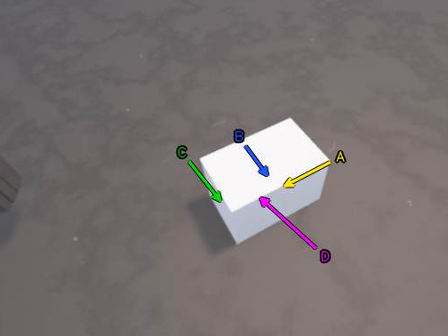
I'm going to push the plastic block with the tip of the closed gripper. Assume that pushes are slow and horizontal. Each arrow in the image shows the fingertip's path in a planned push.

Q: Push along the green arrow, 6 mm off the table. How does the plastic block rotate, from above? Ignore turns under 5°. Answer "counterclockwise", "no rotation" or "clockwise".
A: counterclockwise
